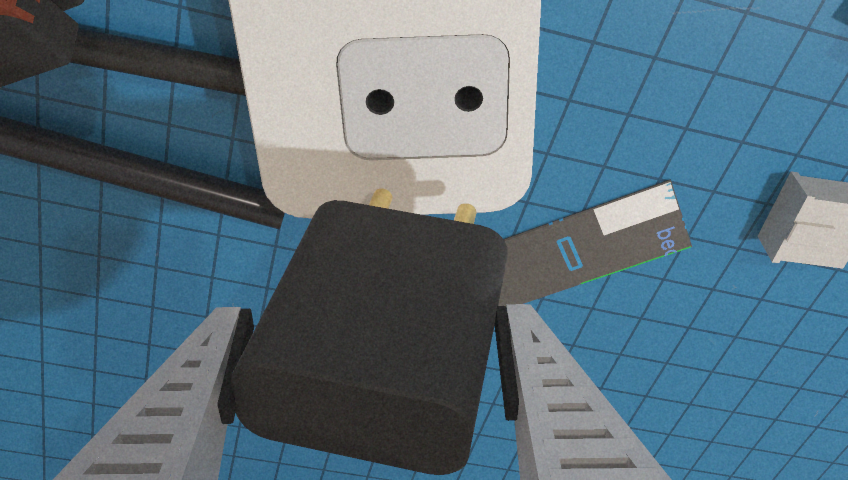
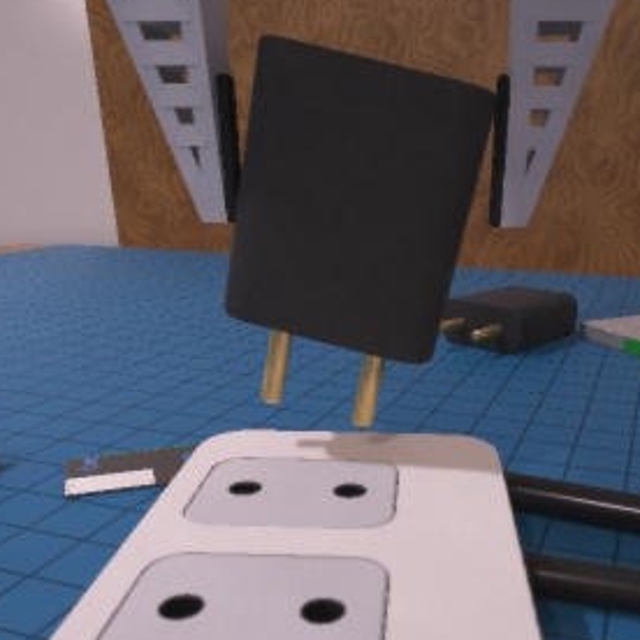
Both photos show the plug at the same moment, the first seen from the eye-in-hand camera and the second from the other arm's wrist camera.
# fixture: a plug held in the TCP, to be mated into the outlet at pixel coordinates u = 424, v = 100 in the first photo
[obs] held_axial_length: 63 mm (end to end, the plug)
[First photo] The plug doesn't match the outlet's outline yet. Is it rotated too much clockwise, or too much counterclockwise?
It's rotated too much clockwise.
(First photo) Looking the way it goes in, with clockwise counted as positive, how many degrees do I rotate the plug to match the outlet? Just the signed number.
-6.0
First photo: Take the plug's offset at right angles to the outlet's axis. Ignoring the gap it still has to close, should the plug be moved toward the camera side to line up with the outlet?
Yes
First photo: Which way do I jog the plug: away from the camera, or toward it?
toward
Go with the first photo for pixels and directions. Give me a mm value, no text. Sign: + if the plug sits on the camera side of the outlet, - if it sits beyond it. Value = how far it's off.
-21
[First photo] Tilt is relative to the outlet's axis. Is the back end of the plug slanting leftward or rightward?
It slants leftward.
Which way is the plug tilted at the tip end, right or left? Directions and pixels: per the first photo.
Right
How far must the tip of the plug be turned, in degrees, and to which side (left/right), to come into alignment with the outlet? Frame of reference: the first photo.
12.3 degrees, left
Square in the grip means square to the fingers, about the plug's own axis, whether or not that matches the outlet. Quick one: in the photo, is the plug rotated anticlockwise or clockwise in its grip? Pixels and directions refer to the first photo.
It's rotated clockwise in its grip.
